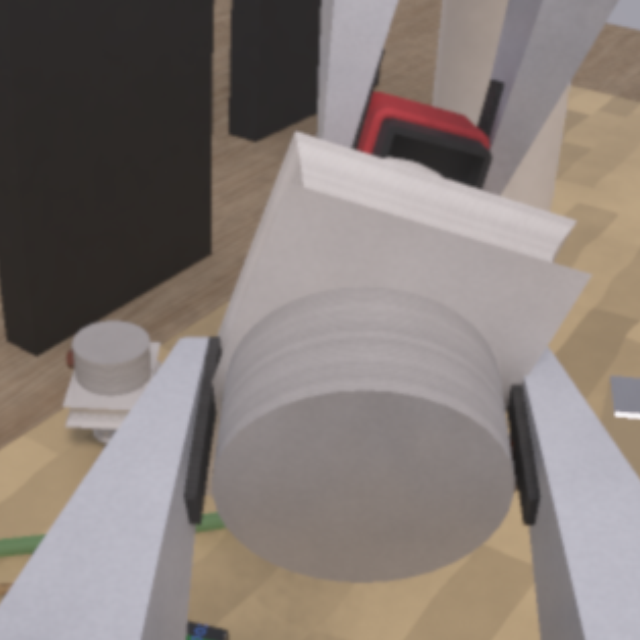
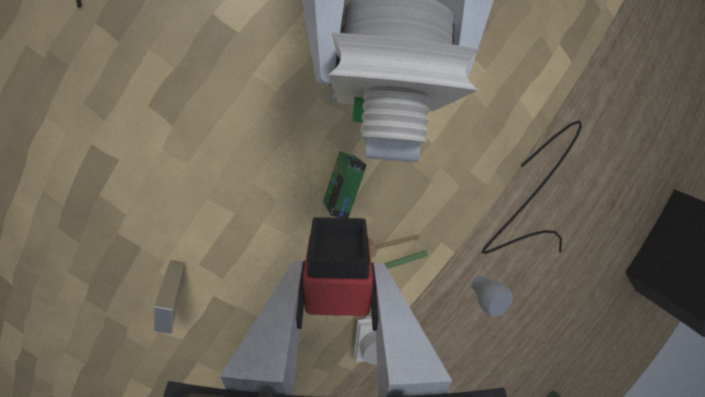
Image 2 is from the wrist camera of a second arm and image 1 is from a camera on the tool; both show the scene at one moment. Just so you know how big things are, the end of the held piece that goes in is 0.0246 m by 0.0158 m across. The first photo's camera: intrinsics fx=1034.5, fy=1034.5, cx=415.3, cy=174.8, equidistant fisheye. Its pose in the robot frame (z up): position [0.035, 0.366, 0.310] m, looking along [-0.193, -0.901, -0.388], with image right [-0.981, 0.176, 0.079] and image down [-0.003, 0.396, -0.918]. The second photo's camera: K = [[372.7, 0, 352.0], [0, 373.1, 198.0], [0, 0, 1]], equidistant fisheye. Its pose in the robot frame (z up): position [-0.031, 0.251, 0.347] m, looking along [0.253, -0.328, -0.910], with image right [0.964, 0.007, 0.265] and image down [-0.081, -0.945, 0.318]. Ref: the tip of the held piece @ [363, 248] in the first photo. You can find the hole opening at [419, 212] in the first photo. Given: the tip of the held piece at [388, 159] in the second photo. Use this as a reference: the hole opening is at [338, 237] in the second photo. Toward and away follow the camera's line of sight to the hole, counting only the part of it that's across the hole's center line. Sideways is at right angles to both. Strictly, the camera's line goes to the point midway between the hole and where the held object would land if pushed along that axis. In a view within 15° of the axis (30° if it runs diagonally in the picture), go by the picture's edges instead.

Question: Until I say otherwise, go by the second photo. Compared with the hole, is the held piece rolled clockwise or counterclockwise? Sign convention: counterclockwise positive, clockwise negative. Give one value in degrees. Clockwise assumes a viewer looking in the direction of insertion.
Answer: -2.6

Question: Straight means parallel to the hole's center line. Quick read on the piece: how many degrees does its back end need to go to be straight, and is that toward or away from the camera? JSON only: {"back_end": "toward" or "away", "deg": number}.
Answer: {"back_end": "toward", "deg": 18.1}

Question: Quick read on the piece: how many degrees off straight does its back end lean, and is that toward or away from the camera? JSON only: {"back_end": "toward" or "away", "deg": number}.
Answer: {"back_end": "away", "deg": 18.1}

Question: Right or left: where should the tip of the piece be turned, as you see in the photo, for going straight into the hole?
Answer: right

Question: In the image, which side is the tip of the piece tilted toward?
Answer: Left

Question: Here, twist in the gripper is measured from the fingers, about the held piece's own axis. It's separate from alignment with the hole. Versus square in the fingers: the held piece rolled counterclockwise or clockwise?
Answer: clockwise
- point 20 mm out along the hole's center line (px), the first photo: [441, 249]
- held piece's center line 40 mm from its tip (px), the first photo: [362, 438]
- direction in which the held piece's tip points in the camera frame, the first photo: [-0.04, -0.55, 0.84]
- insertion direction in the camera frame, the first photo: [-0.18, -0.29, 0.94]
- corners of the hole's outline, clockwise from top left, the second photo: [316, 218], [362, 219], [365, 259], [311, 257]
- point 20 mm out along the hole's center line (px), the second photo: [340, 186]
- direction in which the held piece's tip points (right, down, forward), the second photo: [-0.08, 0.99, 0.13]
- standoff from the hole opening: 30.3 mm
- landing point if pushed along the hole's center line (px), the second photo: [382, 238]
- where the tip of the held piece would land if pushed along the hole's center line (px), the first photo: [340, 190]

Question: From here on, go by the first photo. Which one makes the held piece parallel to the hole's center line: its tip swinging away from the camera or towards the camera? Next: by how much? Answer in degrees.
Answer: away, 11.8°

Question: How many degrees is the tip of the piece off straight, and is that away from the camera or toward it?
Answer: 11.8°, toward the camera
